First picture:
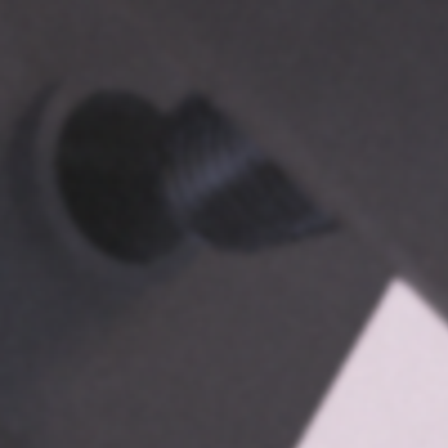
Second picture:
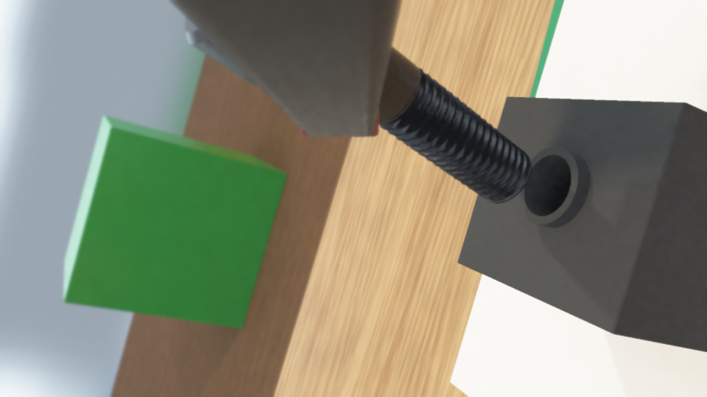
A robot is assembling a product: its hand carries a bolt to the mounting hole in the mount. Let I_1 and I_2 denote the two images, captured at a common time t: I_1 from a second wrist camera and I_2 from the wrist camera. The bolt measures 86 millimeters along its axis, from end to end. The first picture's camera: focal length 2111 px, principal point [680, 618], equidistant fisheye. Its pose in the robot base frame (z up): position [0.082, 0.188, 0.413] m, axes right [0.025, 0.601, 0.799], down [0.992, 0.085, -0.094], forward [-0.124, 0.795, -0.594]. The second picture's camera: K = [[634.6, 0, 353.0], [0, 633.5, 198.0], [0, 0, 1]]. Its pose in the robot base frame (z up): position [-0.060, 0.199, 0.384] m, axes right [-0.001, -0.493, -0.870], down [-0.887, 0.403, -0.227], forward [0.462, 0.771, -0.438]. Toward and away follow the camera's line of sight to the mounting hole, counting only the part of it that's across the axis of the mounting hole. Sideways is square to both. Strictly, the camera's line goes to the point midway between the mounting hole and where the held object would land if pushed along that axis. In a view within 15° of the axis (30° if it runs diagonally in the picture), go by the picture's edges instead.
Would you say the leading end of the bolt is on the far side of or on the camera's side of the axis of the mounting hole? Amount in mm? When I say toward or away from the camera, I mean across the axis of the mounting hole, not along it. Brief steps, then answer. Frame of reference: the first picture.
The first picture: tip at [229, 167], mounting hole at [127, 176]
The second picture: tip at [506, 177], mounting hole at [546, 185]
Let g be the gap along the axis, d the offset away from the first picture's camera, and s the offset downward in the first picture
s ≈ 2.5 mm
In the first picture it looks 8.6 mm out along the axis: 0.66 g + 0.75 d - 0.01 s = 8.6
In the second picture it looks 1.1 mm across the axis (down is positive): 0.92 d - 0.39 s = 1.1
Solving: g = 10.5 mm, d = 2.3 mm
Answer: 2.3 mm to the far side
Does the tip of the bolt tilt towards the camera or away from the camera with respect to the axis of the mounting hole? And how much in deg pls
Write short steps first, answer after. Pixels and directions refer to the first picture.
Tip at [229, 167]
10 mm back along its center line: [285, 149]
If it were straight, that would be at [307, 139]
The difference has a component of 21.6 px towards the camera
At about 8.26 px/mm, that's 21.6 / 8.26 = 2.6 mm
Its rear end leans asin(2.6 / 10) = 15° that way, so its tip points away from the camera
Answer: 15° away
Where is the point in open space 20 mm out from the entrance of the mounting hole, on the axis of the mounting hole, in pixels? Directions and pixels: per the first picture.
[276, 119]
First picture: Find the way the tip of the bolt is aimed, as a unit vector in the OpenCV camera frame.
[-0.64, -0.02, 0.77]
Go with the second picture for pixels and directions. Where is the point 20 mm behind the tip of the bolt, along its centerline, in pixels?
[456, 139]
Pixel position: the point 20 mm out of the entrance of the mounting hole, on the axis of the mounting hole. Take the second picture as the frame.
[486, 166]
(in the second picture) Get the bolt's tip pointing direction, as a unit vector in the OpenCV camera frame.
[0.73, 0.43, 0.53]
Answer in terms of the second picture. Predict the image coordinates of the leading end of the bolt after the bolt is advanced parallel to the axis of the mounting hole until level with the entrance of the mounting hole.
[537, 186]
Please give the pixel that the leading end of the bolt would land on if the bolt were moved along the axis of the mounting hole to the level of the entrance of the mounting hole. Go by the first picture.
[154, 195]
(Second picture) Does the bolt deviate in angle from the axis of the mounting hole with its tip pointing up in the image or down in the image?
Down
